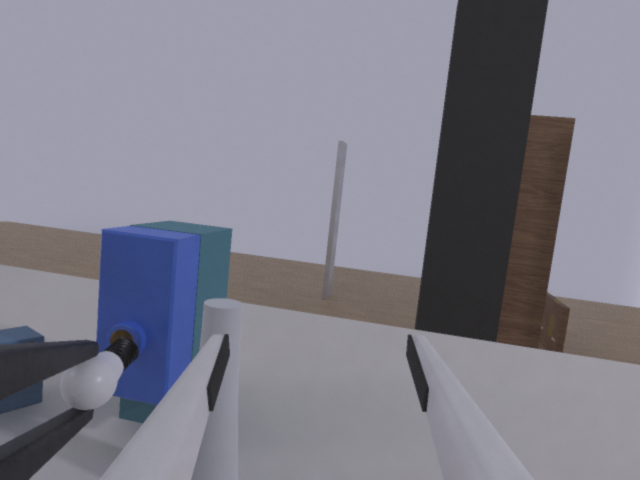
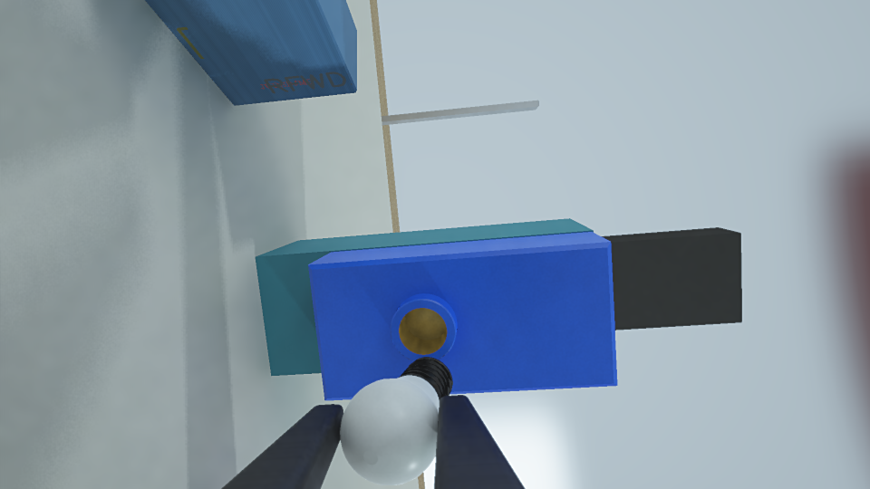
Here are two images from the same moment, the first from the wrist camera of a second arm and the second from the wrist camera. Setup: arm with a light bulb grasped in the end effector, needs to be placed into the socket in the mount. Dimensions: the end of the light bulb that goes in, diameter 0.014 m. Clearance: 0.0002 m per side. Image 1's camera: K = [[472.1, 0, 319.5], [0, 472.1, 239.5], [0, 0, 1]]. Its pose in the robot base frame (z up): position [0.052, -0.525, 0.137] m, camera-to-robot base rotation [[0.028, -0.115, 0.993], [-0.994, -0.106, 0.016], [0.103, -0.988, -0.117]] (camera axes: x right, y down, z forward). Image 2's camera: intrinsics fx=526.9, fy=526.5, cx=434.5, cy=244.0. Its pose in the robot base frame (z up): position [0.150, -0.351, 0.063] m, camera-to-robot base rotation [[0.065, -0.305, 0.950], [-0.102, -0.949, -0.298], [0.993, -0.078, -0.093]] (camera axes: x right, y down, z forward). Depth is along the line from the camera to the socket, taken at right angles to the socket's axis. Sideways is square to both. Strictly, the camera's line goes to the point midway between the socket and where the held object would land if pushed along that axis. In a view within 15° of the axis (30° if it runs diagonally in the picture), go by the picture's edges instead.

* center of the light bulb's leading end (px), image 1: (127, 348)
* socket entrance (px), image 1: (122, 342)
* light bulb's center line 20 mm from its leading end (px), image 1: (102, 371)
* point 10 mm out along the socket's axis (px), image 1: (110, 348)
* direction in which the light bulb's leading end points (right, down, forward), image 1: [0.21, -0.31, 0.93]
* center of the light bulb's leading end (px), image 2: (430, 379)
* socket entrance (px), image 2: (422, 331)
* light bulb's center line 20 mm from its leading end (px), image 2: (404, 412)
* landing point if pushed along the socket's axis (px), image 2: (433, 364)
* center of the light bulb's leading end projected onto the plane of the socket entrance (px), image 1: (140, 341)

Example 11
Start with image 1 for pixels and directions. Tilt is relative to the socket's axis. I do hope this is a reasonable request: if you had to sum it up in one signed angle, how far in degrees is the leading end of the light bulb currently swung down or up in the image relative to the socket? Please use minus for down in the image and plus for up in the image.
+11°

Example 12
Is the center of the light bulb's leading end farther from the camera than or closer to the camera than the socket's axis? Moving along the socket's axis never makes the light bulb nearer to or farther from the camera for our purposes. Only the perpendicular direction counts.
closer

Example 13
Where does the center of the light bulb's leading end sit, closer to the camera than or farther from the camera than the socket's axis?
closer

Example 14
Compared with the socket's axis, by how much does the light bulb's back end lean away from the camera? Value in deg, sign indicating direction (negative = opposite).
7

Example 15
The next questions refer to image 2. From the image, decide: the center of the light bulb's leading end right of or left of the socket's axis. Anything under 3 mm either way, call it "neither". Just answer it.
right

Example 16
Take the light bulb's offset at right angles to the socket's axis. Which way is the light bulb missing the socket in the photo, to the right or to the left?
It's missing it to the right.
